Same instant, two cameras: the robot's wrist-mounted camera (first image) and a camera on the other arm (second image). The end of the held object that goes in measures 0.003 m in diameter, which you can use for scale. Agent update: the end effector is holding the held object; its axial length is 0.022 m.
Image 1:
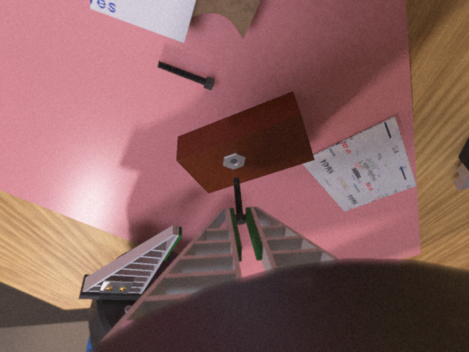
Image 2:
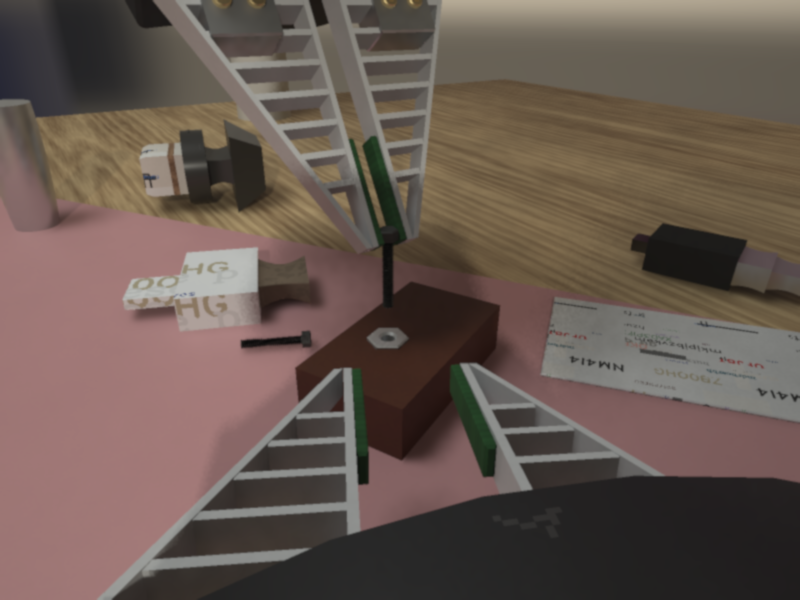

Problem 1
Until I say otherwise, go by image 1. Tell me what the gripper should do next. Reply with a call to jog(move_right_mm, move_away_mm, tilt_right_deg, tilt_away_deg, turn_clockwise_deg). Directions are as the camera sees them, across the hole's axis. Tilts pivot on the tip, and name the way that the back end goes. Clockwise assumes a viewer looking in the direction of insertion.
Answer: jog(-0.1, -0.1, 0, 0, 0)
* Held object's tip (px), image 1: [236, 178]
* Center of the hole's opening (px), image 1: [234, 162]
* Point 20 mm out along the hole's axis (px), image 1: [237, 198]
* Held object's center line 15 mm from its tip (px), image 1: [239, 207]
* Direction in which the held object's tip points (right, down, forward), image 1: [-0.08, -0.80, 0.60]
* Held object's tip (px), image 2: [388, 306]
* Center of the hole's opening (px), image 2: [387, 336]
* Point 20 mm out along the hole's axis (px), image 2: [387, 271]
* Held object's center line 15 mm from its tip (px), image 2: [387, 254]
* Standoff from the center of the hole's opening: 9.6 mm
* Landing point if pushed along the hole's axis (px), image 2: [388, 336]
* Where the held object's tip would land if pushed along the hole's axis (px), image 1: [234, 162]
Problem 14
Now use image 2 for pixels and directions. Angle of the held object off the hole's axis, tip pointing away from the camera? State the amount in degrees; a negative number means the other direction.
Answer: 0
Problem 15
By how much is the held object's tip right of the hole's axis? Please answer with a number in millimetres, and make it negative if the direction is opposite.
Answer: 0.1
